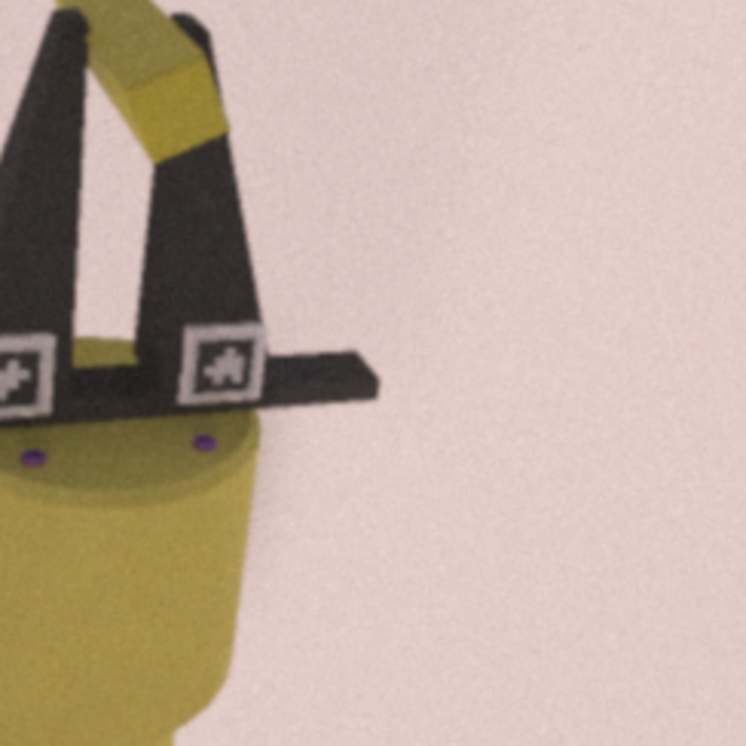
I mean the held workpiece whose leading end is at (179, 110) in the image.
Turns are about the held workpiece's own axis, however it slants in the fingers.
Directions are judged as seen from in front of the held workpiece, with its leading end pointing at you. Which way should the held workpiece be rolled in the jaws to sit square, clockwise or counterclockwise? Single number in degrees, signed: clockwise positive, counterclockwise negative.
+25.5

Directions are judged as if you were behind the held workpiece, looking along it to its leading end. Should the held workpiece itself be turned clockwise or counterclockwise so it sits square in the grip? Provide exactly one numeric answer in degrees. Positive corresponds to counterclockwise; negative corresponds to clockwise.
+25.5

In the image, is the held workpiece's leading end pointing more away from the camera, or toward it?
toward

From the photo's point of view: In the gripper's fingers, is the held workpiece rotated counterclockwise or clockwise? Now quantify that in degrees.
counterclockwise, 25.5°

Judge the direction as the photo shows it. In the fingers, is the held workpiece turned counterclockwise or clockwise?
counterclockwise
